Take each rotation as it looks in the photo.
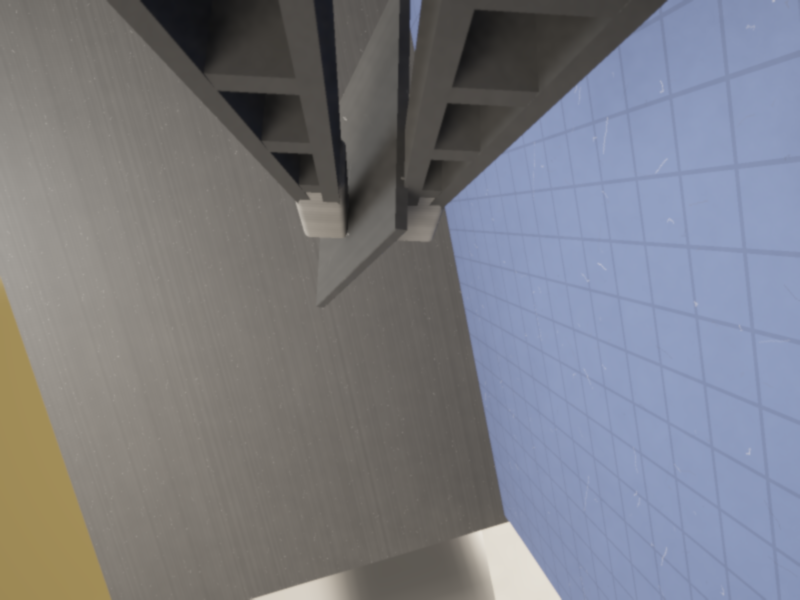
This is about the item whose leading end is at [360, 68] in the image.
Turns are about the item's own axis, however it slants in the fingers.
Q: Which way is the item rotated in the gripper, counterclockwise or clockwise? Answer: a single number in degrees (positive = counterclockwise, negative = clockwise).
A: -18

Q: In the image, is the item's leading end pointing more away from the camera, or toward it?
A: Away
